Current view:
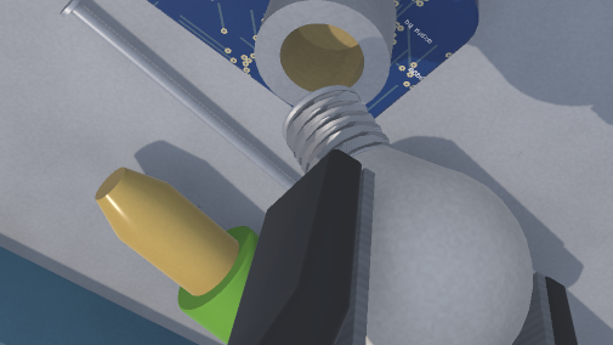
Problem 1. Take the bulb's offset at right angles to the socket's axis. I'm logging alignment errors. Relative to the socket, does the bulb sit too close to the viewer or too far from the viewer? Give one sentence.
It sits too far from the viewer.

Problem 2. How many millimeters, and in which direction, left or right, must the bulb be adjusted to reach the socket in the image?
2 mm, left

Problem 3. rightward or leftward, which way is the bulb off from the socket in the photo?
rightward

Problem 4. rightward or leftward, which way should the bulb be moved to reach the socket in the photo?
leftward

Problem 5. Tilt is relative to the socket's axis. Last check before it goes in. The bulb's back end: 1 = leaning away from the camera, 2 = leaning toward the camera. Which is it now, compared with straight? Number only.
1

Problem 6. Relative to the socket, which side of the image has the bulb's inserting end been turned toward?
Left

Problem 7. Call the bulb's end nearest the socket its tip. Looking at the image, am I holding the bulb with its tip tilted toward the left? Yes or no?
Yes
